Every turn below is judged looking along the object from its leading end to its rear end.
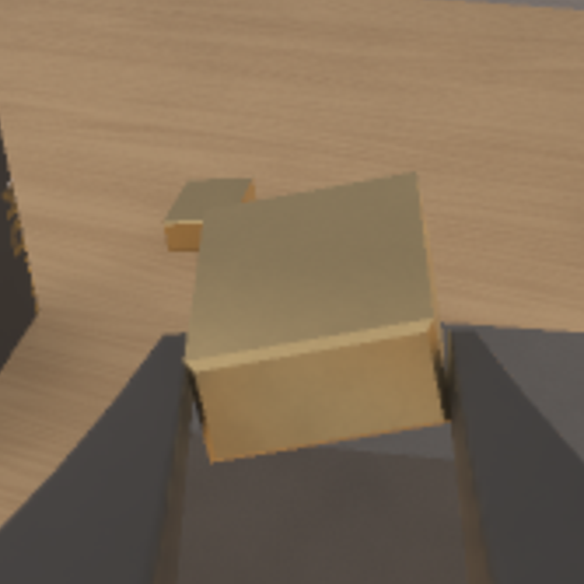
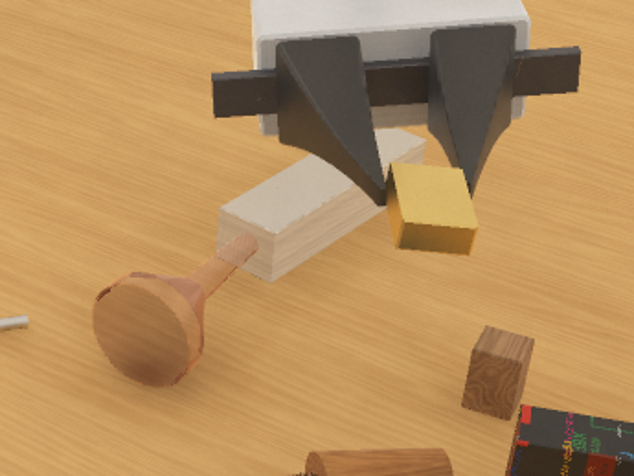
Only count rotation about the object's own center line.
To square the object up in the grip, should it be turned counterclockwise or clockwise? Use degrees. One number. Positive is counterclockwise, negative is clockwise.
11

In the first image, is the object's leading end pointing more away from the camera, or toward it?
away
